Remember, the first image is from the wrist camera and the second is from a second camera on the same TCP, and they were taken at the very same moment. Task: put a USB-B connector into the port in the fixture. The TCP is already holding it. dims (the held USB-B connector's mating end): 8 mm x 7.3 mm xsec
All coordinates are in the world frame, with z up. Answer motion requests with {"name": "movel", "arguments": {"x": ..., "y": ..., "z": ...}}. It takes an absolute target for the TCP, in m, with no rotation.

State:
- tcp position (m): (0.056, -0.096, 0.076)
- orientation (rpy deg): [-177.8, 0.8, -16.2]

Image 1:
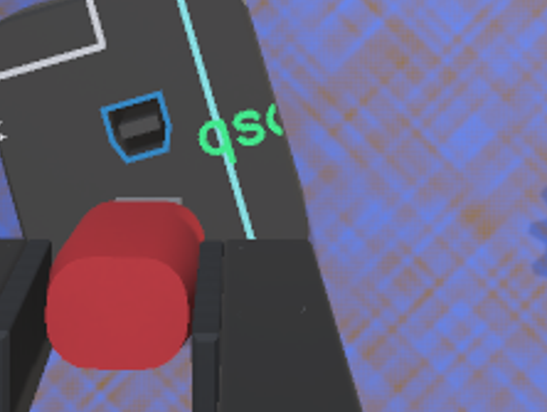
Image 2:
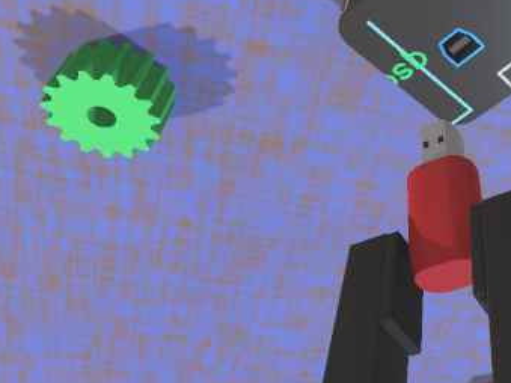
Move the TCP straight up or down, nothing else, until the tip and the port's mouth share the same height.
{"name": "movel", "arguments": {"x": 0.056, "y": -0.096, "z": 0.040}}
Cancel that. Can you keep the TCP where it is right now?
{"name": "movel", "arguments": {"x": 0.056, "y": -0.096, "z": 0.076}}
